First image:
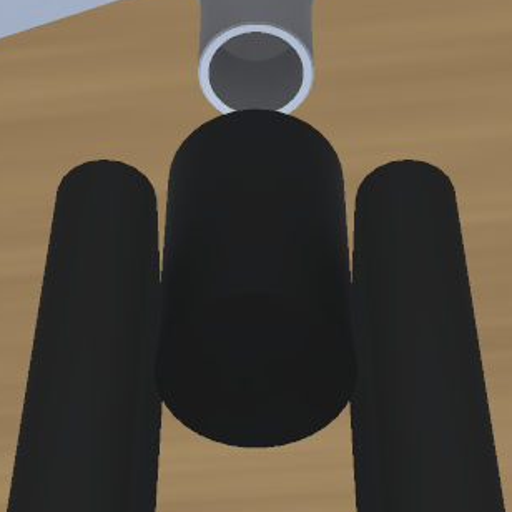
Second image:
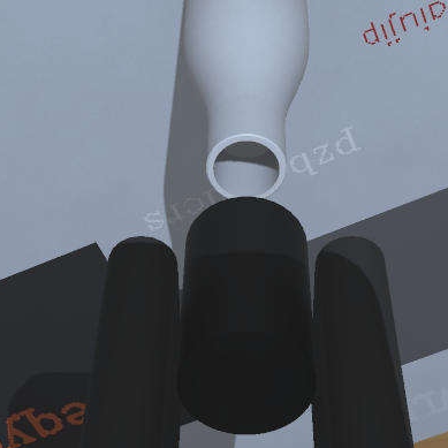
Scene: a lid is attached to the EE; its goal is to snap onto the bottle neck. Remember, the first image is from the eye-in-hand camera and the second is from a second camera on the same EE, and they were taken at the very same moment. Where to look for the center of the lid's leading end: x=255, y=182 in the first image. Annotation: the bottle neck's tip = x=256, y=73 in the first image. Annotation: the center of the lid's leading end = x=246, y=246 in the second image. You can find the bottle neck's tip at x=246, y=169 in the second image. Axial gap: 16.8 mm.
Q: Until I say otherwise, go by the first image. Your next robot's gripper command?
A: It's lined up and straight, so guide it straight on.
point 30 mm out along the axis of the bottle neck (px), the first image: x=256, y=278
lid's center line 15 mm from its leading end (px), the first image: x=255, y=295
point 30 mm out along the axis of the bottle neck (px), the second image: x=246, y=319
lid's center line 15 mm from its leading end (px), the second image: x=246, y=328
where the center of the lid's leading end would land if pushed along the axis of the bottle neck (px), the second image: x=246, y=168
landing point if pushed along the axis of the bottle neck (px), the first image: x=255, y=75
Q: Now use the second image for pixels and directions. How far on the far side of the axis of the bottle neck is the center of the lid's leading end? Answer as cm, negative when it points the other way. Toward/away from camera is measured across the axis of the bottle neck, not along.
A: -0.02
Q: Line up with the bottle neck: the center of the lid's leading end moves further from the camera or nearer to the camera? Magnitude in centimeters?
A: 0.02 cm further
